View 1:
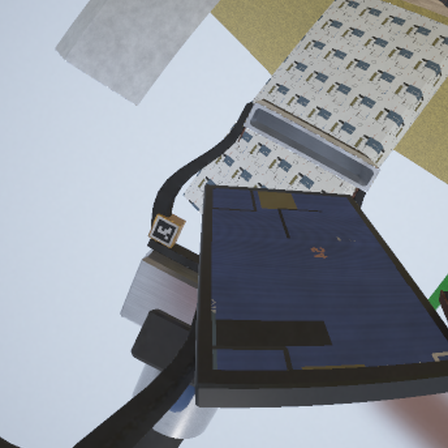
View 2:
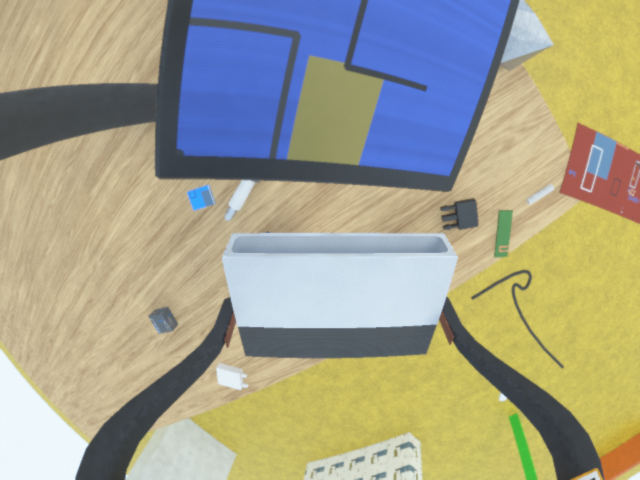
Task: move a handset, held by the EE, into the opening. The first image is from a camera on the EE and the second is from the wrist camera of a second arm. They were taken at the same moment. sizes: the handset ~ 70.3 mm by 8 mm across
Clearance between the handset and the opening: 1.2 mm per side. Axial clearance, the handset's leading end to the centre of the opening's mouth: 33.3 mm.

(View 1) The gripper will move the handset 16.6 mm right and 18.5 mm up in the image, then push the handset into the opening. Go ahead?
No. Tilt the handset's tail end 10° left and 8° up in the image, pivoting on its leading end. Roll it 21° clockwise, as seen from its tail end. Then make that move, and push it straight in.

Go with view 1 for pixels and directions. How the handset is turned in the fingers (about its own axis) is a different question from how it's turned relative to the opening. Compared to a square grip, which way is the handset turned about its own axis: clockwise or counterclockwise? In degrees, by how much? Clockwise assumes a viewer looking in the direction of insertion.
10° clockwise

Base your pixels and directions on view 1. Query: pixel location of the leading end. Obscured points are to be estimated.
(279, 196)

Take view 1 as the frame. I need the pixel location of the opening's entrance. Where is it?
(312, 147)

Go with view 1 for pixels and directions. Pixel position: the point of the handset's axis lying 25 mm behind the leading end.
(286, 219)

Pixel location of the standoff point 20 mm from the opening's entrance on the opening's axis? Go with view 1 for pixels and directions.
(313, 153)

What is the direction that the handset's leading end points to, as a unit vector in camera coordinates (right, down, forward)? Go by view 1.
[-0.19, -0.42, 0.89]

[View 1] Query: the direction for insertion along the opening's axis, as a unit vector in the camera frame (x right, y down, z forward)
[-0.01, -0.30, 0.95]

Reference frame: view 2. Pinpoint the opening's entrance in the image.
(341, 244)

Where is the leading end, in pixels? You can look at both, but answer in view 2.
(326, 176)

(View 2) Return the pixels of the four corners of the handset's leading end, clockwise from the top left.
(161, 165), (434, 180), (448, 192), (158, 179)

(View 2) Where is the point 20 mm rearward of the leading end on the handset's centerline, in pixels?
(350, 86)

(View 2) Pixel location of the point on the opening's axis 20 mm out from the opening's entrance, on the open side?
(343, 188)

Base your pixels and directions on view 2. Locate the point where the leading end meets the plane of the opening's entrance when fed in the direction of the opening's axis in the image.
(325, 293)

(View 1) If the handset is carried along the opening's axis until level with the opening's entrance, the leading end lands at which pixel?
(282, 181)
